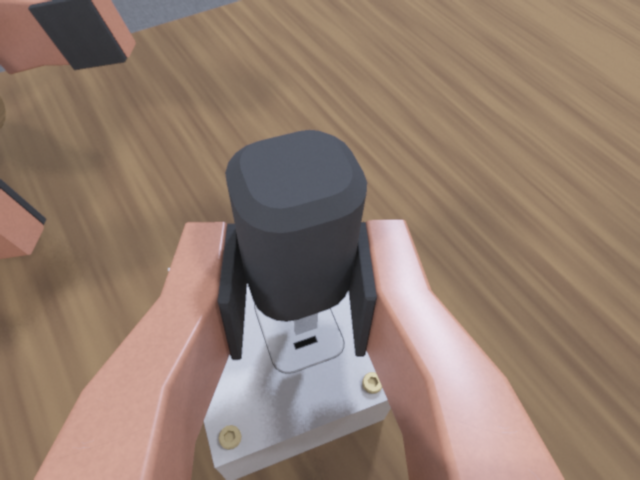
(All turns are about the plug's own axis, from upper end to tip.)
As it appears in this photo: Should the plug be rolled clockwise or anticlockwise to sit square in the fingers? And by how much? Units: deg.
clockwise, 18.6°
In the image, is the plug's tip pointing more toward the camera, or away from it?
away
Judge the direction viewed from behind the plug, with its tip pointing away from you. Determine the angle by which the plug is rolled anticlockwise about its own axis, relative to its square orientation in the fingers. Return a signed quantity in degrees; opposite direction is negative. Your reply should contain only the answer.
18.6
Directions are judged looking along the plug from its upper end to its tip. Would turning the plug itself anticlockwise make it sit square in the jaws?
no
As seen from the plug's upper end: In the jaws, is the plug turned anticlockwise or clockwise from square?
anticlockwise
